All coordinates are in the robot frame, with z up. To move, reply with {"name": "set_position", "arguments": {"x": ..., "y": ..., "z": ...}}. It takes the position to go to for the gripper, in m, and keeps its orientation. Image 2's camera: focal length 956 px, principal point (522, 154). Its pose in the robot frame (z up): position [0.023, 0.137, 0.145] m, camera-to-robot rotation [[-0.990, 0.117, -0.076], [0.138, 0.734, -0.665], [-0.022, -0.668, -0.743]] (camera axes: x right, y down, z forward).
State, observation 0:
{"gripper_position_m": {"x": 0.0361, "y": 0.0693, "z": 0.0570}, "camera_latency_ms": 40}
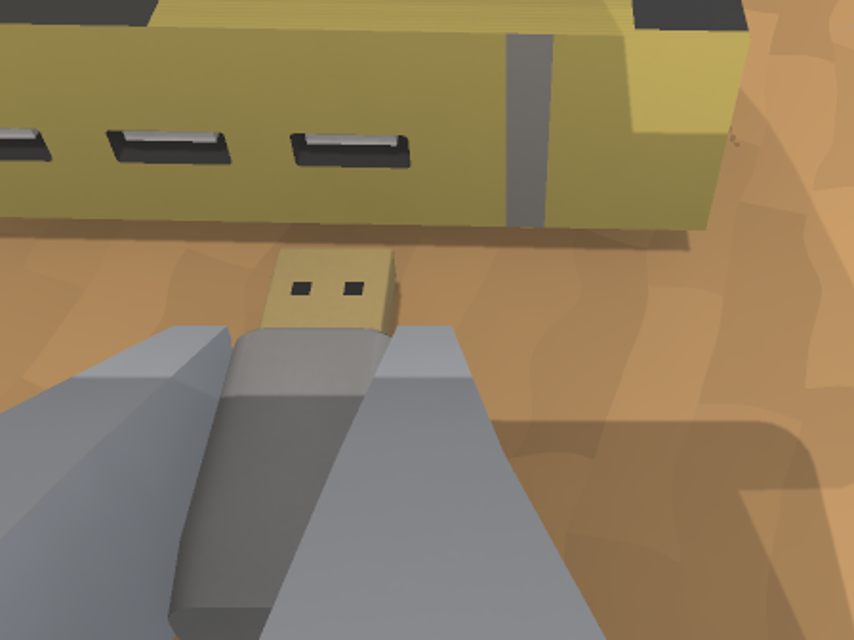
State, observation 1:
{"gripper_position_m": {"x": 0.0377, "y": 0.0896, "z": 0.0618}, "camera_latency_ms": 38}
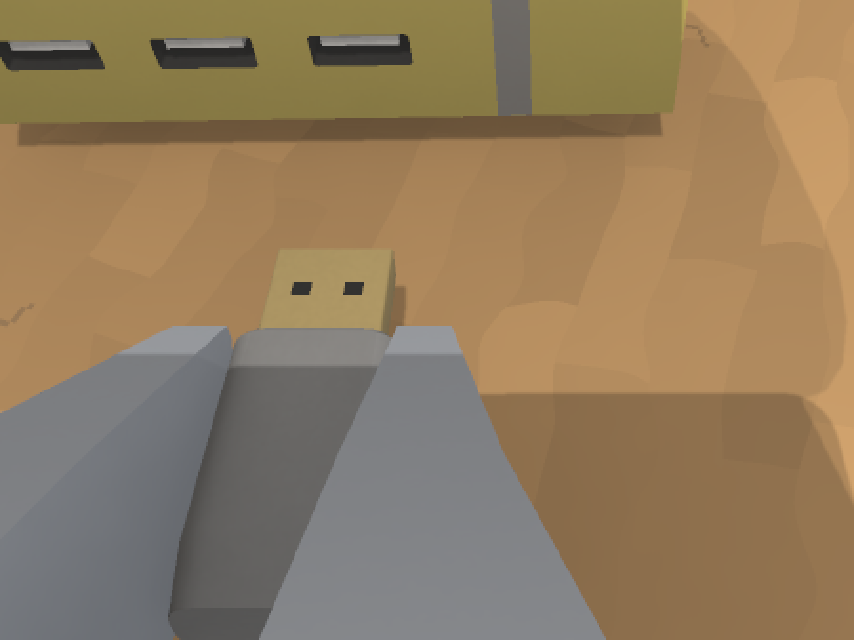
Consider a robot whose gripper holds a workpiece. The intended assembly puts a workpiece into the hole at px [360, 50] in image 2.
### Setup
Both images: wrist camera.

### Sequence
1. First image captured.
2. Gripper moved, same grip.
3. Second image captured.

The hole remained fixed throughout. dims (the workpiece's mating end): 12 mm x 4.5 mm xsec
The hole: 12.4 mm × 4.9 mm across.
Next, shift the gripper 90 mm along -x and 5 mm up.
{"name": "set_position", "arguments": {"x": -0.0523, "y": 0.0896, "z": 0.0668}}
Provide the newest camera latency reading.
38 ms
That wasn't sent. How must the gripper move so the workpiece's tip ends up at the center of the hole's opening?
{"name": "set_position", "arguments": {"x": 0.0340, "y": 0.0613, "z": 0.0662}}
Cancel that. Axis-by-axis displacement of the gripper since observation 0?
{"x": 0.0016, "y": 0.0203, "z": 0.0048}
